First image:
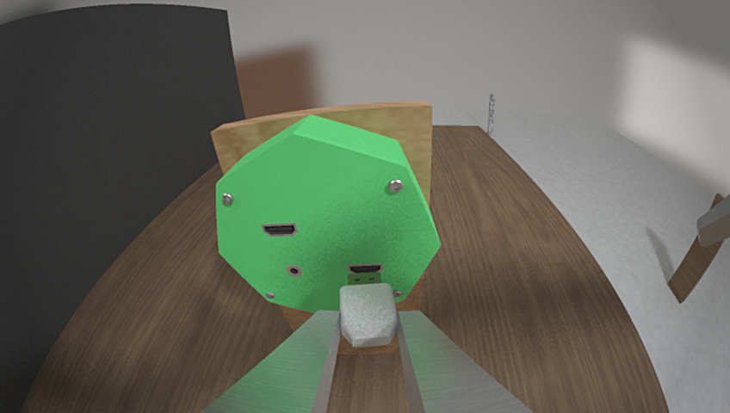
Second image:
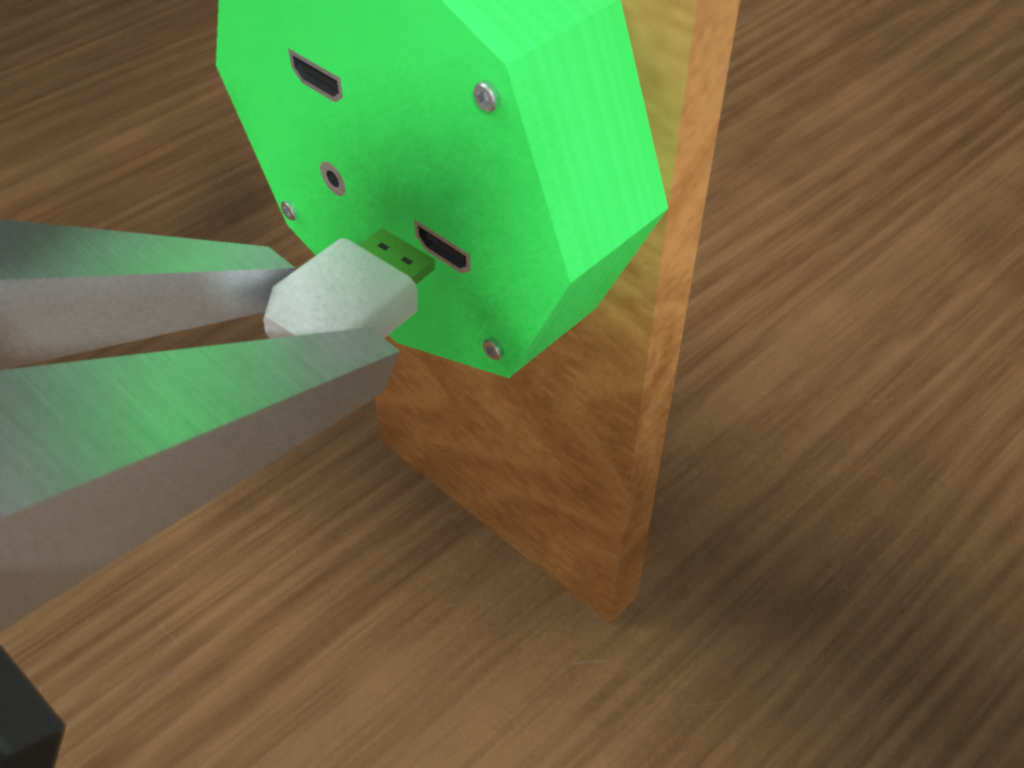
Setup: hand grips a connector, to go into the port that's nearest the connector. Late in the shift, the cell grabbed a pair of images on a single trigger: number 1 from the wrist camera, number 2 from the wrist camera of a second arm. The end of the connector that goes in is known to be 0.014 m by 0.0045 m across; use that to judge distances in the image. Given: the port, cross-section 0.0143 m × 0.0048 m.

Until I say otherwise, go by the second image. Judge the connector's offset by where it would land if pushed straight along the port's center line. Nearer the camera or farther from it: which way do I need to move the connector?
Farther from it.

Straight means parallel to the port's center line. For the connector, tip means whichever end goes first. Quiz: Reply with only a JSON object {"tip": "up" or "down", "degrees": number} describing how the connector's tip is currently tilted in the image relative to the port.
{"tip": "up", "degrees": 3}

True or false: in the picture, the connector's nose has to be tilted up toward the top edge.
False

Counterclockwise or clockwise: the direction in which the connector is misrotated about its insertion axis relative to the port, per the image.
clockwise

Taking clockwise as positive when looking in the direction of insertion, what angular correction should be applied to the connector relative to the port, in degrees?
-4°

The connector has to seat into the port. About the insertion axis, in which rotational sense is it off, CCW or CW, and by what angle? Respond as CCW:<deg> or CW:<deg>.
CW:4

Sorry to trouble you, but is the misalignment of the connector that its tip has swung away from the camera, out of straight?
Yes

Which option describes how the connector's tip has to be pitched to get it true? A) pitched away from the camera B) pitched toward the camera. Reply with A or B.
B

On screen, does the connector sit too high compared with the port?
Yes

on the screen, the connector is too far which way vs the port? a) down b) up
b

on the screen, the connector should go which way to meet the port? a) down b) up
a
